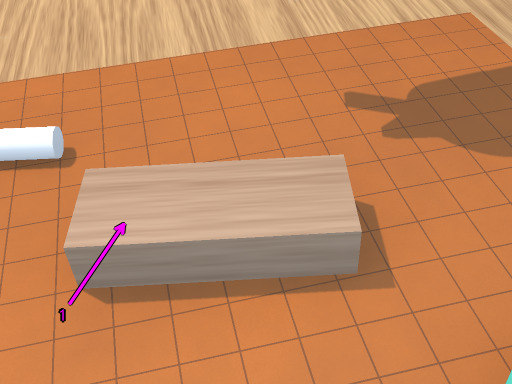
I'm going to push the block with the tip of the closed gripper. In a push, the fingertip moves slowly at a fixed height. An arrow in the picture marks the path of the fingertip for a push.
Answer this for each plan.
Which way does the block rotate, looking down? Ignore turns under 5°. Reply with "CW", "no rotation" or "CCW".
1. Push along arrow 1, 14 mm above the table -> CW
